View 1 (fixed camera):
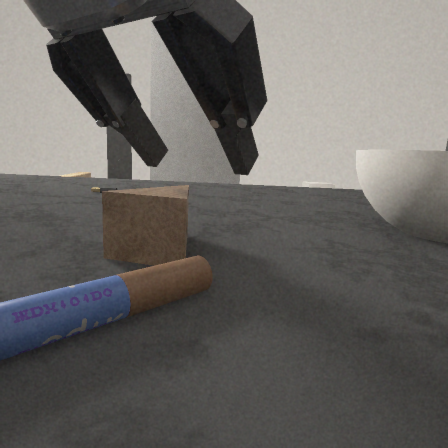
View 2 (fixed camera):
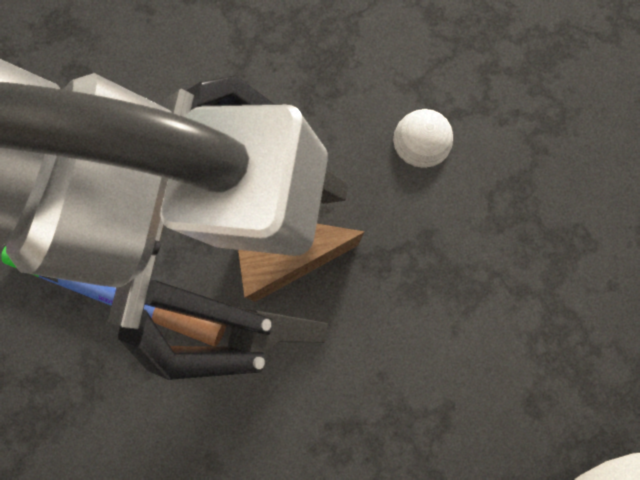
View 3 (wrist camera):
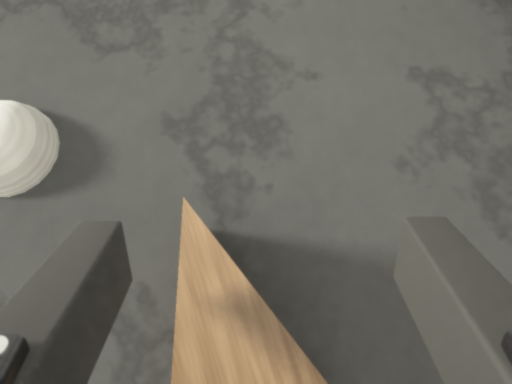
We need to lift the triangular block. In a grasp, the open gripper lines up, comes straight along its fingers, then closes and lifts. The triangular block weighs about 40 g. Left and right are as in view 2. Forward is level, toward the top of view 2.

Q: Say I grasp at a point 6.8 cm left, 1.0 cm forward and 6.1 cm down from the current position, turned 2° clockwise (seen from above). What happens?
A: A finger hits the marker on the way in.
